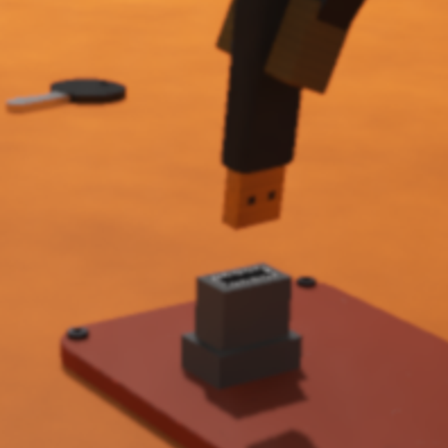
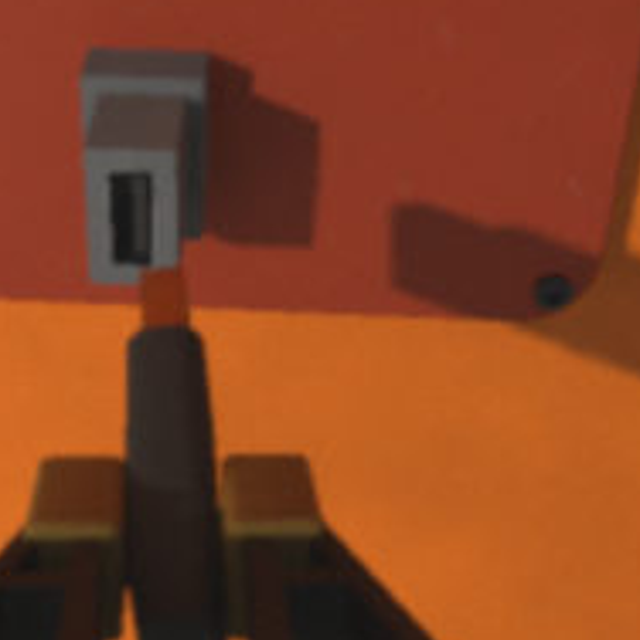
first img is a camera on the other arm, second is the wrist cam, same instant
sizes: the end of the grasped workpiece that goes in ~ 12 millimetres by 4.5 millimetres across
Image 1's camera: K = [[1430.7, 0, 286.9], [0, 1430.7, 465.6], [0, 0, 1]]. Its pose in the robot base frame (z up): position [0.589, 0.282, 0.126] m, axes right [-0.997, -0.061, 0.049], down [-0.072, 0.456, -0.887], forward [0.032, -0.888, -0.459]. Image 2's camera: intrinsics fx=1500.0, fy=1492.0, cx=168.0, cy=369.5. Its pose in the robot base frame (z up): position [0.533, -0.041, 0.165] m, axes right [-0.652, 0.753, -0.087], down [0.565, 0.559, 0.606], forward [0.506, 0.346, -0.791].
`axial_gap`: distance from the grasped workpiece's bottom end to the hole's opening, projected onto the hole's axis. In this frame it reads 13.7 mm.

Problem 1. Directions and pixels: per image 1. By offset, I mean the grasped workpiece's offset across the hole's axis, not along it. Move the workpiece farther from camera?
Yes
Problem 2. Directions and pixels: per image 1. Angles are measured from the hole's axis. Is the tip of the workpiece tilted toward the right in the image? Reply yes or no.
no
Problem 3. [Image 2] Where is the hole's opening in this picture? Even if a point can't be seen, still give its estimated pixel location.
[131, 219]
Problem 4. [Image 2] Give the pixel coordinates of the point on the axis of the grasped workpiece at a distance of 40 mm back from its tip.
[178, 594]
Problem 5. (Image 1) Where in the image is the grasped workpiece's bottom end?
[251, 221]
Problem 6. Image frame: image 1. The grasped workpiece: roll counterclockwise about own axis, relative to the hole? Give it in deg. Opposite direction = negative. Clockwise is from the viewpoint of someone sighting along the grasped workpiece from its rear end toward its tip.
+6
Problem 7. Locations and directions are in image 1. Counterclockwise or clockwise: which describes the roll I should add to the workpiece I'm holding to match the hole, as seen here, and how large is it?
Clockwise, 6°.
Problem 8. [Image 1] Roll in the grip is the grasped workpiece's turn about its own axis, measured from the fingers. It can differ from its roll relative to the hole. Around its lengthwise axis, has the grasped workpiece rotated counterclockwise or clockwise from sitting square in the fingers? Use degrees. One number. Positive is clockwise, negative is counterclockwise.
-5
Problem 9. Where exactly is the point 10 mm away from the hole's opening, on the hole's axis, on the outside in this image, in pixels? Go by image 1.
[246, 229]
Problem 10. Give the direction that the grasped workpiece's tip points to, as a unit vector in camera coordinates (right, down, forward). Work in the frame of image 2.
[-0.02, -0.61, 0.79]
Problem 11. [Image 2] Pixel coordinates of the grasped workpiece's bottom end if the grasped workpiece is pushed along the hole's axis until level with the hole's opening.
[179, 243]
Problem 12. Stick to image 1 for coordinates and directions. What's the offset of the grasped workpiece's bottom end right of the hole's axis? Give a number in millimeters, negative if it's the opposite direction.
+0.9
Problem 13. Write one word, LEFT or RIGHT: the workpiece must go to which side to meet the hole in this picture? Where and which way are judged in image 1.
LEFT
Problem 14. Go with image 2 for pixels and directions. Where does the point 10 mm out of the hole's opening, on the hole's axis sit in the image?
[121, 269]
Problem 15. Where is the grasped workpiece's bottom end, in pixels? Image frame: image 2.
[168, 314]
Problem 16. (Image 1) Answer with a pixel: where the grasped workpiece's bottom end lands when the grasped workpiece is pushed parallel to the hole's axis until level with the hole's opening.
[248, 286]
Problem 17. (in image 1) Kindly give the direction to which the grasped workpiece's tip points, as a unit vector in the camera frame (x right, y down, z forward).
[-0.11, 0.84, 0.53]
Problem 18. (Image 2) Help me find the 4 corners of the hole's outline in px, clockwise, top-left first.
[107, 169], [152, 171], [154, 267], [111, 265]
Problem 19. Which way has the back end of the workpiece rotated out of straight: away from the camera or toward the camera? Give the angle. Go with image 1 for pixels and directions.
Toward the camera, 5°
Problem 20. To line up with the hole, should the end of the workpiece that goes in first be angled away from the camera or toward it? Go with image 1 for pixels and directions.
toward
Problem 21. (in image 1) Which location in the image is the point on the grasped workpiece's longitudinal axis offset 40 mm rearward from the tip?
[272, 17]
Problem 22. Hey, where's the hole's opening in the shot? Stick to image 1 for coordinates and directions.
[244, 276]
